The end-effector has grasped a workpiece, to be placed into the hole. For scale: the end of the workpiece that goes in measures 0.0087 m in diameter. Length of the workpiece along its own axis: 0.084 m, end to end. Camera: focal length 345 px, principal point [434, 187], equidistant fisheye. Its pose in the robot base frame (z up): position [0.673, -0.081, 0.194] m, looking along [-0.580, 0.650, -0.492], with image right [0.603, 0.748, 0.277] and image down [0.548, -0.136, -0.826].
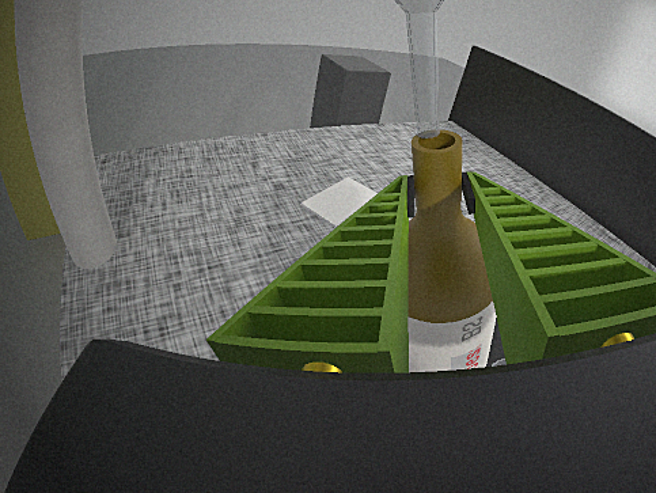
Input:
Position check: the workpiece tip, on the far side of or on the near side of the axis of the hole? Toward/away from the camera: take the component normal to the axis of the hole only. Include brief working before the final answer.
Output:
Leading end at [428, 133], hole at [436, 140]
Gap along the axis ≈ 0.8 mm
Pushed straight in, it lands at [428, 135]
Its miss has a component of 5.0 px to the far side
Scale that way ≈ 1.45 px/mm
Offset = 5.0 / 1.45 = 3.4 mm
Final answer: far side

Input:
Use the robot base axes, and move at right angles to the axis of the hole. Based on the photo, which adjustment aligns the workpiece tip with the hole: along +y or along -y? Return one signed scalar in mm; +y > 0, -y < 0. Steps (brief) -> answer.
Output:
Move right ≈ 2.6 mm, along [0.58, 0.75, 0.31]
Move to the far side ≈ -3.5 mm, along [-0.80, 0.59, 0.07]
y: 2.6 × 0.75 + -3.5 × 0.59 = -0.1 mm
Final answer: -0.1

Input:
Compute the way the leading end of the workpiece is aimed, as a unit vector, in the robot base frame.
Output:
[0.17, 0.27, -0.95]

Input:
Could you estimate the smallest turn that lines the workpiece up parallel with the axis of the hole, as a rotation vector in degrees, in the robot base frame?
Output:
[1, 2, 1]

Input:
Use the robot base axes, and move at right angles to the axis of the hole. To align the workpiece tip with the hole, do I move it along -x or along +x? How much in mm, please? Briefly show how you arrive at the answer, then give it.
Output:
Move right ≈ 2.6 mm, along [0.58, 0.75, 0.31]
Move to the far side ≈ -3.5 mm, along [-0.80, 0.59, 0.07]
x: 2.6 × 0.58 + -3.5 × -0.8 = 4.3 mm
Final answer: +x, 4.3 mm

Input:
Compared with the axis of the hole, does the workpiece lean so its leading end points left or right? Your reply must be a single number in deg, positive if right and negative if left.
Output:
1

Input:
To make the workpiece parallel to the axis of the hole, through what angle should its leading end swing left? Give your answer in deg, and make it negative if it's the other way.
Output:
1

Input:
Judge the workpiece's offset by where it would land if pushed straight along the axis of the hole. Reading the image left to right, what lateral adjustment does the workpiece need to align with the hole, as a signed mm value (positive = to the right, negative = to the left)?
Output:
+2.6 mm

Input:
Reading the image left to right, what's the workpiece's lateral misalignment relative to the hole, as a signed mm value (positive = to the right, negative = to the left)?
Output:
-2.6 mm

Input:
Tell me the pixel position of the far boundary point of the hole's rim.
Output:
[436, 132]

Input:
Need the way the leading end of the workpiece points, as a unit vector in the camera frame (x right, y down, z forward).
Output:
[0.04, 0.84, 0.54]

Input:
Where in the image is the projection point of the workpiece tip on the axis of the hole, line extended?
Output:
[436, 138]
